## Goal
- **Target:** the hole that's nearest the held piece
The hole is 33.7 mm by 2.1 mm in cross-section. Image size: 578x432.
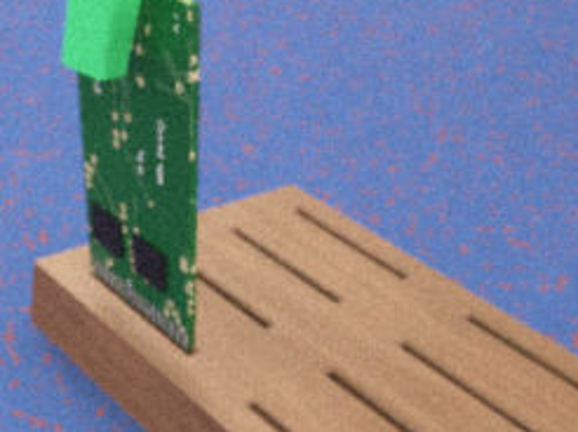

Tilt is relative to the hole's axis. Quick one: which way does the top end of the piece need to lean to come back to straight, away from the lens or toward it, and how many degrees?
Away from the lens, 5°

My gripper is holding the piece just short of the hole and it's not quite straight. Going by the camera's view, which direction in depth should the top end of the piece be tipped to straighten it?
Away from the camera

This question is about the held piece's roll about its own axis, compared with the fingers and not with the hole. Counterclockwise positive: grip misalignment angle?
-17°

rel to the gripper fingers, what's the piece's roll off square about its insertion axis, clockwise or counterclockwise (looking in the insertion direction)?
clockwise

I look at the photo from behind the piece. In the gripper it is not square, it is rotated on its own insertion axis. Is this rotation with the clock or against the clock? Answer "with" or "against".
with

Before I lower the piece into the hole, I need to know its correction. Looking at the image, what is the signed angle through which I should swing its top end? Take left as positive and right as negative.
-8°

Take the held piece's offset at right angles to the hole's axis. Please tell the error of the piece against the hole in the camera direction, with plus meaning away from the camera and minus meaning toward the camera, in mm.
-6.4 mm
